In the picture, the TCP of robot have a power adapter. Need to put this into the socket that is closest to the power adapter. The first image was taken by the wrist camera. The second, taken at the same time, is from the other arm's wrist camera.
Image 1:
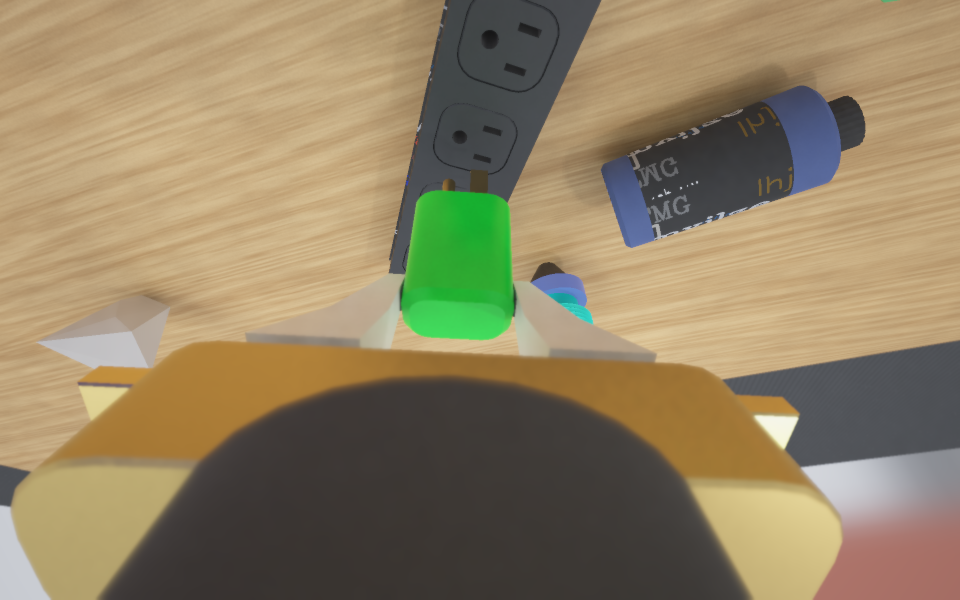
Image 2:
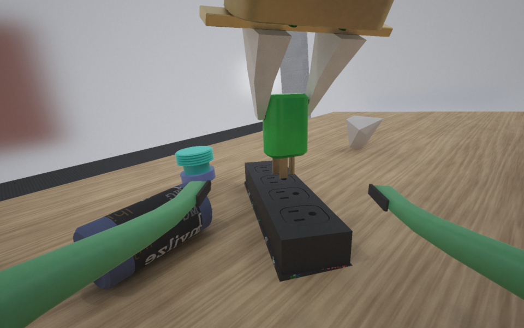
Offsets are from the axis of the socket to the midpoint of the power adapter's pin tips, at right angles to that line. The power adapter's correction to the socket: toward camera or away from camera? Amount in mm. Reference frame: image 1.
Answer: Toward camera, 10 mm.

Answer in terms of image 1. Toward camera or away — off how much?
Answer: 10 mm away from the camera.

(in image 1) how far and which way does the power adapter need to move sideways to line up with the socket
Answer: 3 mm right

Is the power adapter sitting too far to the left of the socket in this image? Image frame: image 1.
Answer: Yes

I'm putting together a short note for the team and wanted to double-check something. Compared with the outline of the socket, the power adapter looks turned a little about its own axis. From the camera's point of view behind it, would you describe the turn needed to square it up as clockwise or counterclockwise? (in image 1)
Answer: Clockwise
